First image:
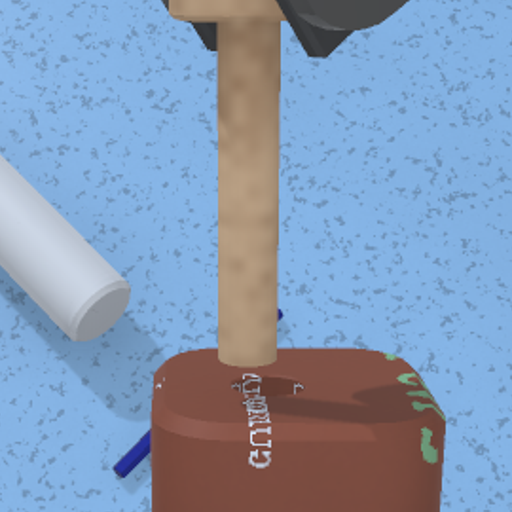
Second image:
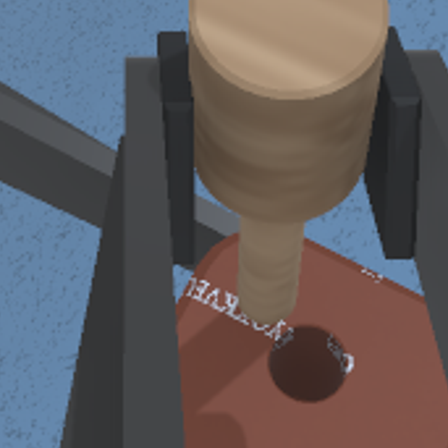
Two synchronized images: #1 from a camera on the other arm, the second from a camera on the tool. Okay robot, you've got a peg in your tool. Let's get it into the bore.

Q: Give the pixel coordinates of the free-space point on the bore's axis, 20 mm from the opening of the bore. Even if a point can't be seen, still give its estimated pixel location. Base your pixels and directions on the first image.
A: (272,199)
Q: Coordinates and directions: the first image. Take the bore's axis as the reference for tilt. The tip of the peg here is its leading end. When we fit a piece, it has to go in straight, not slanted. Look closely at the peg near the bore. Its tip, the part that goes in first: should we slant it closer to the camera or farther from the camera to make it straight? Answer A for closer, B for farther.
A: A
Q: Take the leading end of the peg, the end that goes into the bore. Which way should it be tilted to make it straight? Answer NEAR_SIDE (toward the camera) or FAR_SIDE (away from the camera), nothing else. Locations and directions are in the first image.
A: NEAR_SIDE
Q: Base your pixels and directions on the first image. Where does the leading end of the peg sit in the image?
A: (247,358)
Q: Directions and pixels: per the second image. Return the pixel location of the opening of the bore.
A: (307,362)
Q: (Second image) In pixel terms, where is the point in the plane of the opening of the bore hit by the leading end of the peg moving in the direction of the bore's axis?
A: (264,312)
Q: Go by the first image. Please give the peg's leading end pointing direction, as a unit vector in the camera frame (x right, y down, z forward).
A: [0.01, 0.94, 0.35]
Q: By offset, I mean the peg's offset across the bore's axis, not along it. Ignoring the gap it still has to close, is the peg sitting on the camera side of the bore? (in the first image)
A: Yes
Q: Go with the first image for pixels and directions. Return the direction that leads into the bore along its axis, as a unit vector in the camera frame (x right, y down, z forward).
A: [0.00, 0.95, 0.31]
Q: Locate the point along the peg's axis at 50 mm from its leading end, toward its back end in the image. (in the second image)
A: (285,47)
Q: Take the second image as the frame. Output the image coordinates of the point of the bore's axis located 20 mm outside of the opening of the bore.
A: (324,292)
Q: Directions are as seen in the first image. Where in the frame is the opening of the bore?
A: (268,384)
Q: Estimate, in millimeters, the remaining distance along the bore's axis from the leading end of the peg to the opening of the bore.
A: 4.7 mm
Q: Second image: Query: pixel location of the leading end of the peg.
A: (266,296)
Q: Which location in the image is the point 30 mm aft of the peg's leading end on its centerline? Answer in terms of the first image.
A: (248,55)
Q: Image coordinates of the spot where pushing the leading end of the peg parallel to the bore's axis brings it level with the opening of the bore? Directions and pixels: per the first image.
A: (246,401)
